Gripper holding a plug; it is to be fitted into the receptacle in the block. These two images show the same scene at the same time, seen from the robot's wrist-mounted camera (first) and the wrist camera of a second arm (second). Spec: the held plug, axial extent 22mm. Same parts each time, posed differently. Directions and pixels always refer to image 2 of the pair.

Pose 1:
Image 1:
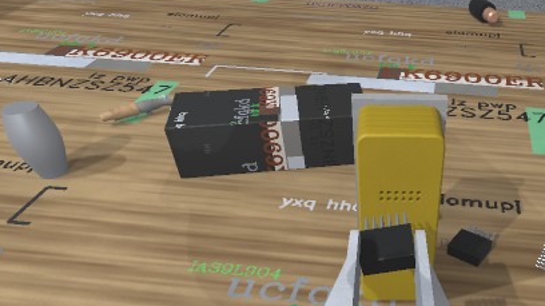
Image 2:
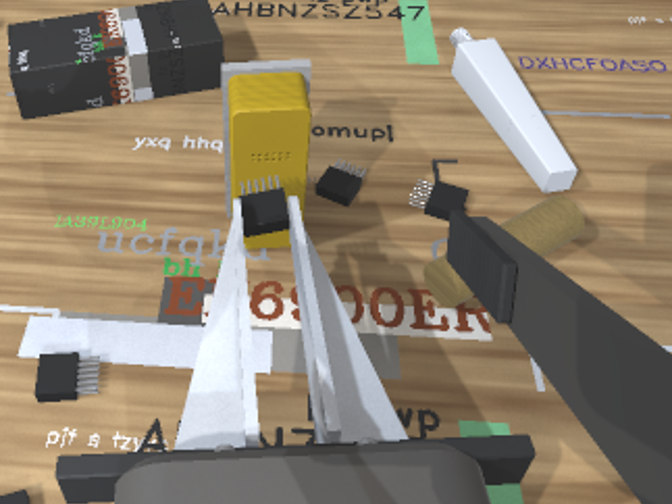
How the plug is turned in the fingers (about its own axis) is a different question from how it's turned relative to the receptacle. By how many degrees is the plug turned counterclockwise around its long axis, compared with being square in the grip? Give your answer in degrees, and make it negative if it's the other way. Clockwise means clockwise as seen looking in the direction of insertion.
10.4
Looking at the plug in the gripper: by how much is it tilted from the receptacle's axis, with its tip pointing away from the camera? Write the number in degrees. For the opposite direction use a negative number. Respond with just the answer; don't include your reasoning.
-1.0
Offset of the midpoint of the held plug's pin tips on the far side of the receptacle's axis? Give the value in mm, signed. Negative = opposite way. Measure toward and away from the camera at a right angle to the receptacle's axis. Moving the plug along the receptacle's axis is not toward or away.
1.2
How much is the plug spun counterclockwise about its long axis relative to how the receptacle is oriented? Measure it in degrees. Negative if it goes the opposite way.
10.6
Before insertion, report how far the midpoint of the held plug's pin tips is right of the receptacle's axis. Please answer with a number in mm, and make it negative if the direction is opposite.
-5.0
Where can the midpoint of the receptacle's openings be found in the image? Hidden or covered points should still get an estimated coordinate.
(270, 157)
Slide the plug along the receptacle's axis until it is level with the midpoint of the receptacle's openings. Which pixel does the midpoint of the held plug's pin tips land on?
(257, 161)
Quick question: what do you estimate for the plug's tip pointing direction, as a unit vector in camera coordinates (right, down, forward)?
[-0.06, -0.72, 0.69]

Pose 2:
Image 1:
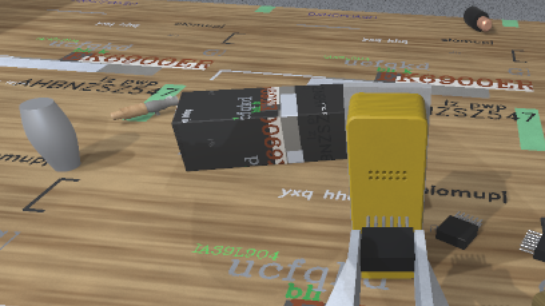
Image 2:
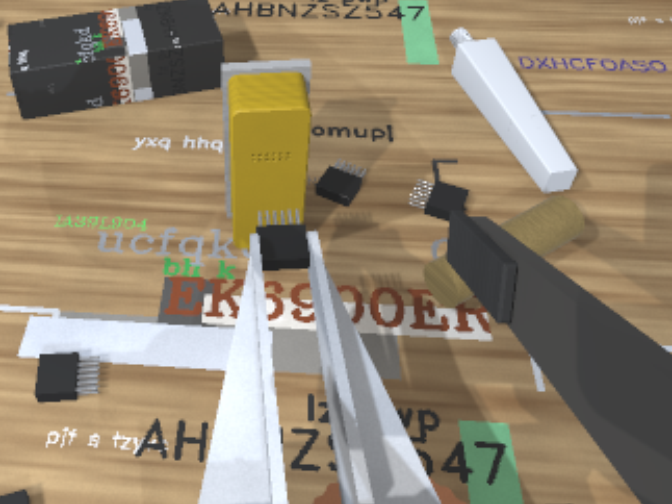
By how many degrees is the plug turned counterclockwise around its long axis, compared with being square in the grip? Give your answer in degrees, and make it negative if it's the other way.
0.0
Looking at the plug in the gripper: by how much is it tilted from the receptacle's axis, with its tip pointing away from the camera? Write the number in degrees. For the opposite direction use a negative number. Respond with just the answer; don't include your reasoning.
0.0
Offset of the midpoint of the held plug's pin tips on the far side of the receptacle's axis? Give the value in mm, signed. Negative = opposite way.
0.0
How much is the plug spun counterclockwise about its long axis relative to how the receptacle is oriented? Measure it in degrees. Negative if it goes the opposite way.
0.0
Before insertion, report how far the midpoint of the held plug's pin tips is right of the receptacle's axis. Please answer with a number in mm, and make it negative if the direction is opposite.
0.0
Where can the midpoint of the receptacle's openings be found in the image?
(270, 157)
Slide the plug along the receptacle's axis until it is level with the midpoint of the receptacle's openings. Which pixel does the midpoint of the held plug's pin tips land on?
(270, 157)
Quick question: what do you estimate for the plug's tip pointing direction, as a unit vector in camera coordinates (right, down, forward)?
[-0.03, -0.71, 0.70]

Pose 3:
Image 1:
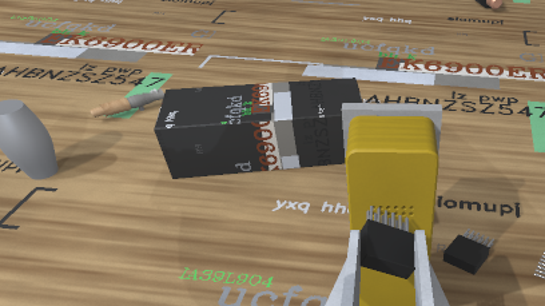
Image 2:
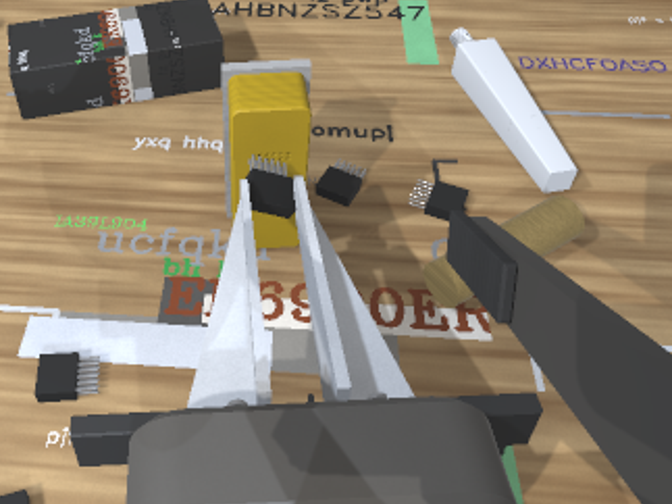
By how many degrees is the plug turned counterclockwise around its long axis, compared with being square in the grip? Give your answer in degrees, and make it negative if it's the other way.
-24.8
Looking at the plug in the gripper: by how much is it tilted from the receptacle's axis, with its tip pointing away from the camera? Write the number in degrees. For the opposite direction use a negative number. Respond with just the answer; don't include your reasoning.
-5.6
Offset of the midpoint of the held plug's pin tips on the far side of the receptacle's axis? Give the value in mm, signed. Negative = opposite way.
-0.4
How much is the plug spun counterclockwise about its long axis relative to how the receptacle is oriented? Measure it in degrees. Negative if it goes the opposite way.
-24.8
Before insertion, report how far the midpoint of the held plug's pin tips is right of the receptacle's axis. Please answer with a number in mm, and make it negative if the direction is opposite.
-1.5
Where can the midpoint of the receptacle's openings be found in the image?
(270, 157)
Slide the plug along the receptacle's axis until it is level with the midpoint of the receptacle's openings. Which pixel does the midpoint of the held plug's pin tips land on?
(266, 156)
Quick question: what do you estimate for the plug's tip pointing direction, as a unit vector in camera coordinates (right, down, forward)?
[-0.04, -0.78, 0.63]

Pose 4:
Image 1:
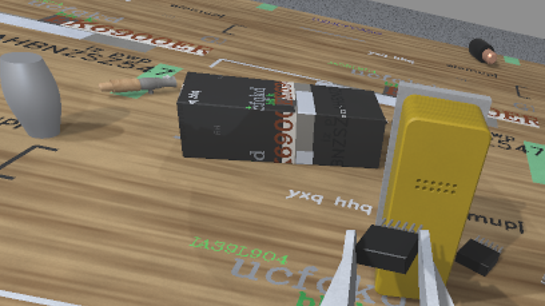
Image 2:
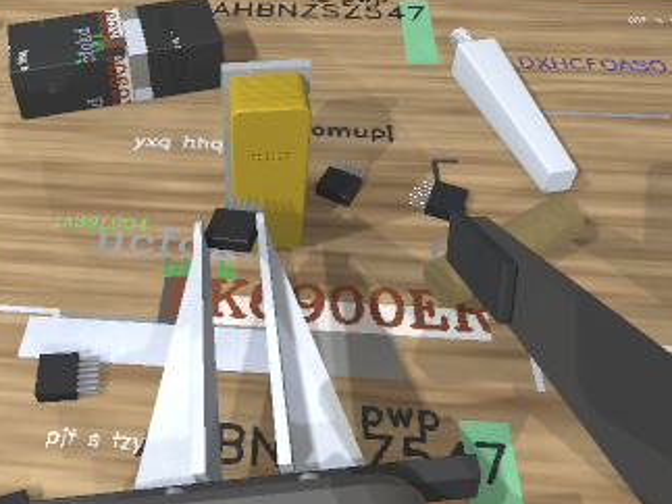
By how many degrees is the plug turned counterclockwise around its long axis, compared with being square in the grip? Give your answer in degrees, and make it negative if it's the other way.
-0.8
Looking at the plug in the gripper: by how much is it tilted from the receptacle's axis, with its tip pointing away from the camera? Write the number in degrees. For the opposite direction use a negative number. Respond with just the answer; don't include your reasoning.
3.1
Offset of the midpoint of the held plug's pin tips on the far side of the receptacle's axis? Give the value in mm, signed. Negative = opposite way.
8.0
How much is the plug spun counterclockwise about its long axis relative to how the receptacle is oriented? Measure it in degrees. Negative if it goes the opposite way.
8.8
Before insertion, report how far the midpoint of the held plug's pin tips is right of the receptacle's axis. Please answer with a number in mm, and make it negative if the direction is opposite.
-11.2
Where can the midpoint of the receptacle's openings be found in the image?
(270, 157)
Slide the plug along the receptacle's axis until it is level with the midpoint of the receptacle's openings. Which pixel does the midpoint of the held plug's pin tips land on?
(242, 175)
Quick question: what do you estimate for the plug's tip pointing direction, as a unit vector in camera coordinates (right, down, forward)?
[0.32, -0.67, 0.67]

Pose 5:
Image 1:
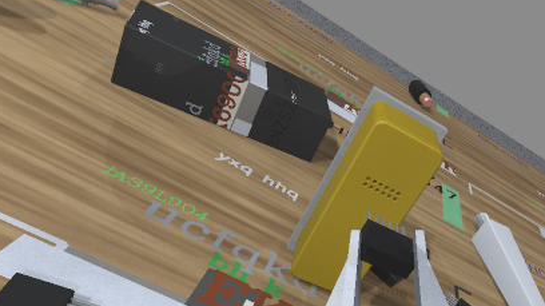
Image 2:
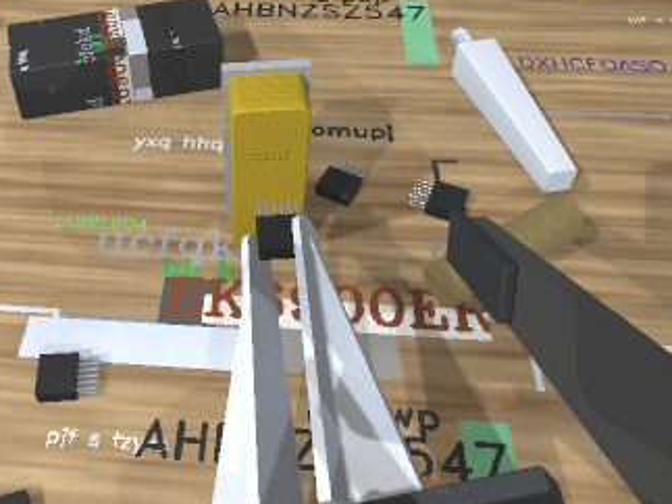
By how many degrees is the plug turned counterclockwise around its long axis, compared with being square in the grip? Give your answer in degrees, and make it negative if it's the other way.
-30.0
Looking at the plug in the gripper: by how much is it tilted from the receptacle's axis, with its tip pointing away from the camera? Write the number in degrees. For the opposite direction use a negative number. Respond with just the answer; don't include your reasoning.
0.0
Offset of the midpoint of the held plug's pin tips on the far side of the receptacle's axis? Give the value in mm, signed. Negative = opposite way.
0.0
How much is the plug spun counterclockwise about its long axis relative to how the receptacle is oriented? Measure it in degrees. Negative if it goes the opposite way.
0.0
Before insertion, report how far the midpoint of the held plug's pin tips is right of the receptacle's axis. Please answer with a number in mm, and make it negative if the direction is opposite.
0.0
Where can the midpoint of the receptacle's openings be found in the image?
(270, 157)
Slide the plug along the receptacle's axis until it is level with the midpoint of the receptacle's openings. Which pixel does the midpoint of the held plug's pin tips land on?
(270, 157)
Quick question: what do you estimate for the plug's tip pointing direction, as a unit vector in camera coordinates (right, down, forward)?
[-0.04, -0.71, 0.71]
